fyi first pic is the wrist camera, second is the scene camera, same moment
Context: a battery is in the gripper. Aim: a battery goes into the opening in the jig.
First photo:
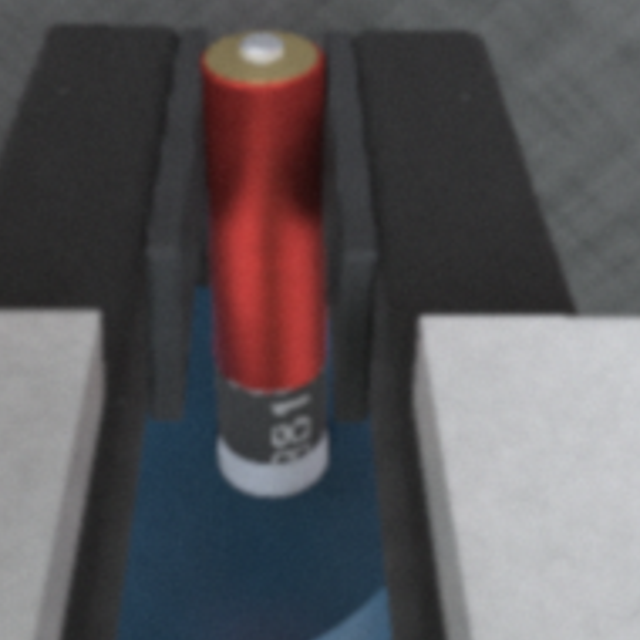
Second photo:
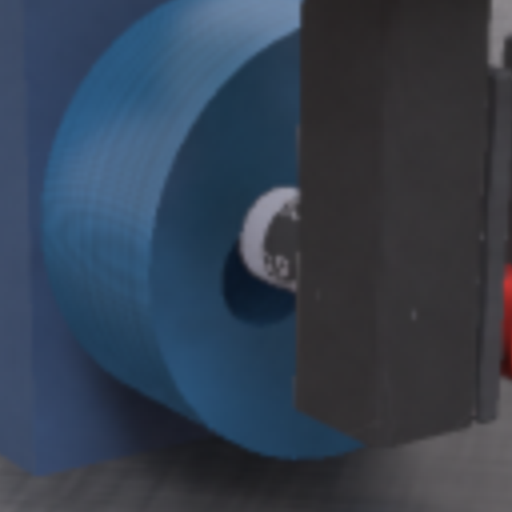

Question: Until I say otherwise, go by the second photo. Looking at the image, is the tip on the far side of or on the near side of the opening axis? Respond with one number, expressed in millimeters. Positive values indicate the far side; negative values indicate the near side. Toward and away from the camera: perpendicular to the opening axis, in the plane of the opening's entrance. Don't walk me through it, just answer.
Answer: -2.1
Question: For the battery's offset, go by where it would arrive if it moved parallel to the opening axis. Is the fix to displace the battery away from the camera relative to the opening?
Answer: Yes
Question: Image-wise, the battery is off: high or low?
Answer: High
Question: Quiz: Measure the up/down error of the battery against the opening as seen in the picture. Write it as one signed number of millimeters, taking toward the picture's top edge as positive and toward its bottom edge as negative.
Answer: +4.6 mm
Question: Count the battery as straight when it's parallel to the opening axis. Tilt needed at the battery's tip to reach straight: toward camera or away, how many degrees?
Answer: Away, 2°
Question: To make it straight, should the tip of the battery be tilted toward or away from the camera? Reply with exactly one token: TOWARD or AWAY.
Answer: AWAY
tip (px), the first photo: (273, 458)
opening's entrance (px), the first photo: (275, 433)
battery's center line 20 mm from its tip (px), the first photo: (268, 289)
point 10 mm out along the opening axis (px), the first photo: (277, 354)
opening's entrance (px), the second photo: (267, 274)
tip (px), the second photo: (277, 233)
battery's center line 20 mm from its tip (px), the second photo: (393, 278)
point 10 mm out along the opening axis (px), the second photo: (319, 296)
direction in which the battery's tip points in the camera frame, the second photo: [-0.63, -0.29, 0.72]
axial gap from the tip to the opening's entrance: 1.6 mm
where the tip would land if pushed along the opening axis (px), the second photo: (269, 230)
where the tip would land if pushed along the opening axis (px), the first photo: (273, 470)
